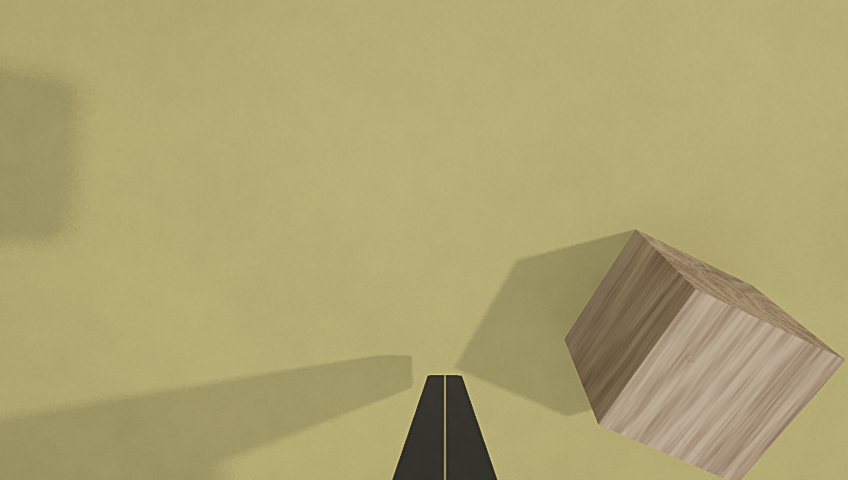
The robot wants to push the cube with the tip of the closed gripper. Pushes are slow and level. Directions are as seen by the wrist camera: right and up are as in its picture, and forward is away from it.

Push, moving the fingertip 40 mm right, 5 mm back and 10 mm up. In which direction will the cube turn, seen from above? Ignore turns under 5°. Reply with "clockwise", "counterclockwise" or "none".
none
